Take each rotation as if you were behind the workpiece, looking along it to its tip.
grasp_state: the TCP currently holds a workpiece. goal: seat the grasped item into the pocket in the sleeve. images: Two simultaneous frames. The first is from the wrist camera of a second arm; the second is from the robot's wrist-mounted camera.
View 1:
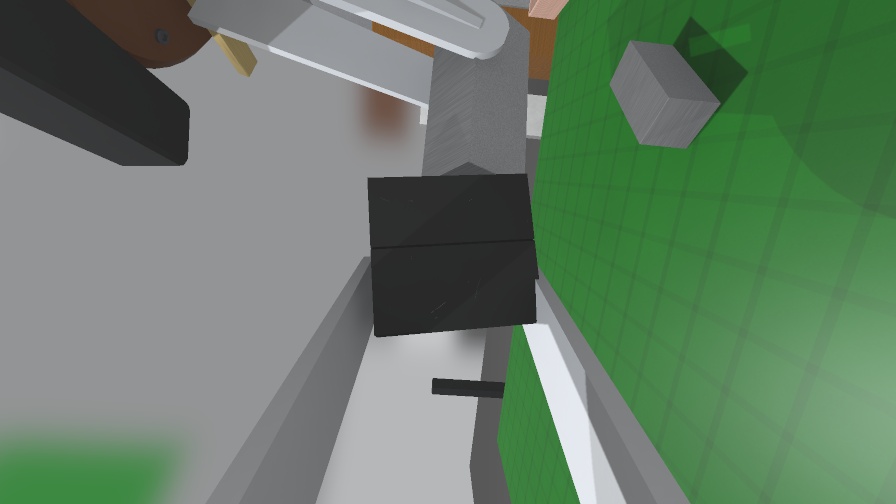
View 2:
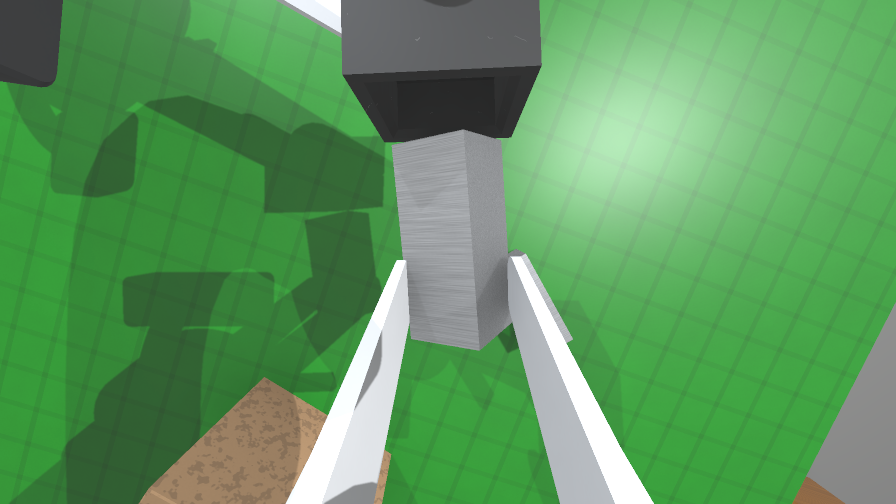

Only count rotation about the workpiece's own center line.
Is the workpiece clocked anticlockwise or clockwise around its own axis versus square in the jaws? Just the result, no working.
anticlockwise
